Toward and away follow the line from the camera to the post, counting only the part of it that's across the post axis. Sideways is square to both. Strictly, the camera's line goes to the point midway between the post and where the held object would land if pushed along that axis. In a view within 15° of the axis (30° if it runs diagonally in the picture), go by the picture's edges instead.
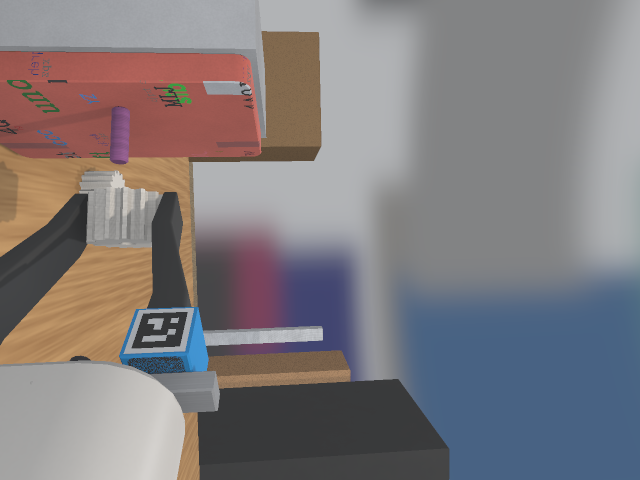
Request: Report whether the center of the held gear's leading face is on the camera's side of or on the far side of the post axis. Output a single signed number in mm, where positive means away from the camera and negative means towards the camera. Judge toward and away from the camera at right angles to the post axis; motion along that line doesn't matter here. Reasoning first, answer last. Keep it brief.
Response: Leading end at (128, 196), post at (119, 162)
Gap along the axis ≈ 11.0 mm
Pushed straight on, it lands at (129, 171)
Its miss has a component of 7.8 px away from the camera
Scale that way ≈ 0.75 px/mm
Offset = 7.8 / 0.75 = 10.4 mm
Final answer: 10.4
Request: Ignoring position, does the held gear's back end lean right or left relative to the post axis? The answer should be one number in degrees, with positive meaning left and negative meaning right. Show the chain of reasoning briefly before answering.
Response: Leading end at (128, 196)
20 mm back along its center line: (127, 243)
If it were straight, that would be at (127, 243)
The difference has a component of 0.1 px right
At about 2.66 px/mm, that's 0.1 / 2.66 = 0.0 mm
Its back end leans asin(0.0 / 20) = 0° that way
Final answer: 0
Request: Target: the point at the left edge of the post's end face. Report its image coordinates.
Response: (111, 161)
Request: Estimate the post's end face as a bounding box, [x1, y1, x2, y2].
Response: [111, 159, 126, 164]
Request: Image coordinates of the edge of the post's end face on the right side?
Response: (126, 162)
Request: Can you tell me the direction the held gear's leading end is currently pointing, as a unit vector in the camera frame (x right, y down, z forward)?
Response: [-0.03, -0.99, 0.14]
